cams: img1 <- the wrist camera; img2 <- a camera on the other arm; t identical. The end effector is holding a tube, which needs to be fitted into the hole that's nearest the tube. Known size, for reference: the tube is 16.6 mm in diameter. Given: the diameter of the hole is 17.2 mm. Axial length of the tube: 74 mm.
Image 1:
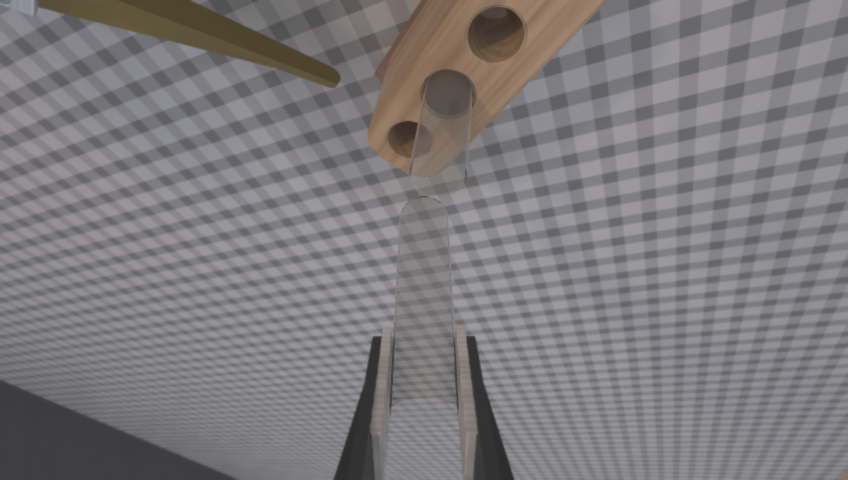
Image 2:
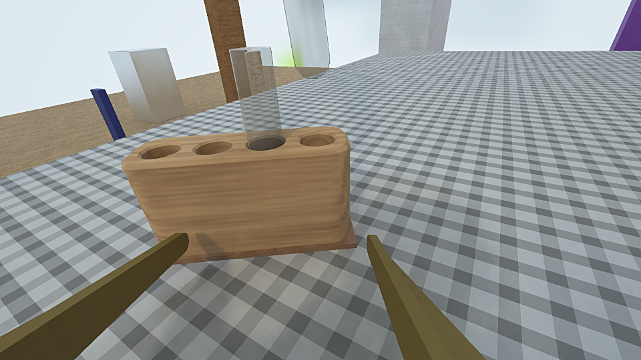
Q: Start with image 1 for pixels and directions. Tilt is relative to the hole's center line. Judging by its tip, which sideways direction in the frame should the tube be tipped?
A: Right

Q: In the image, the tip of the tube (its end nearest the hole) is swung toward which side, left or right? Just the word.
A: left

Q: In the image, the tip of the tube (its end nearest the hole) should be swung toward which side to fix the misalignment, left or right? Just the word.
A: right

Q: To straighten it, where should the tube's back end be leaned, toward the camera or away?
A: It should be leaned away from the camera.

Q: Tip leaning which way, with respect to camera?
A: Away from the camera.

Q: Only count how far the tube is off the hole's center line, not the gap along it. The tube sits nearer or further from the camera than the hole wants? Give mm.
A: Further, 5.3 mm.

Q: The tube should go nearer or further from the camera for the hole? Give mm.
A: Nearer, 5.3 mm.

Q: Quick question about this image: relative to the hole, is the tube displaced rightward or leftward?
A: It's displaced rightward.

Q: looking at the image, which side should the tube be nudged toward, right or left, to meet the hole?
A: left

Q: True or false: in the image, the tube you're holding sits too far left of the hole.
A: False
